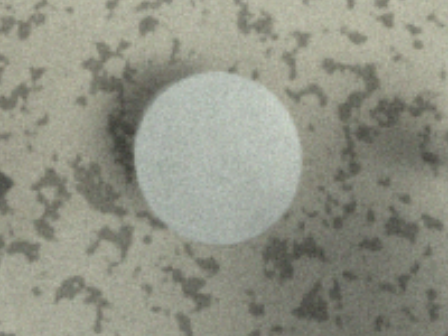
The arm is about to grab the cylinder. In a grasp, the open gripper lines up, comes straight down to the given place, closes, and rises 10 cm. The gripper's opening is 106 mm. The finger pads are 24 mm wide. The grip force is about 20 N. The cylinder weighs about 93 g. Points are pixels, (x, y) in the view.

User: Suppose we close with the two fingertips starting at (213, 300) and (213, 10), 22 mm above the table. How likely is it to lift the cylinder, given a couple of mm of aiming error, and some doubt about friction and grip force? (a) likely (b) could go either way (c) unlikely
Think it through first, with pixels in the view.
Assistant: Way in: clear.
The fingers overlap it by 16 mm from their tips.
Width at the pads: 58 mm
Once gripped, the pads press on it head-on.
Weight: about 93 g
Center of mass: (212, 150), 0 mm horizontally from the middle of where it's gripped
The pads can hold that.
Answer: a
